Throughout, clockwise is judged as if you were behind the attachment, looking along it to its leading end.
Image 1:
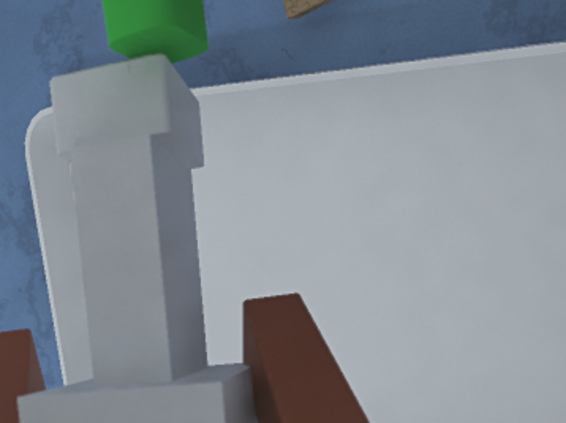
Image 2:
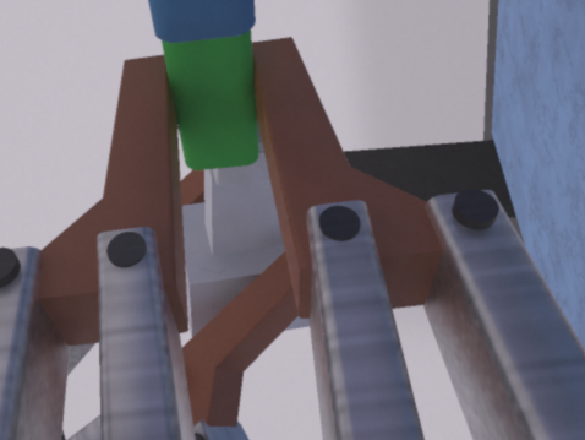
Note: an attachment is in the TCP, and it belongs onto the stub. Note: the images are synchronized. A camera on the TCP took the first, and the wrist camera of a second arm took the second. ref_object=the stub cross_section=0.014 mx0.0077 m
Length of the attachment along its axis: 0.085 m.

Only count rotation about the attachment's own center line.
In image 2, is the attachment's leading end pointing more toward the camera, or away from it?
toward
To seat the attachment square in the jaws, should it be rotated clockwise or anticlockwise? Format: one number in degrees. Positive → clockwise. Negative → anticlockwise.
16
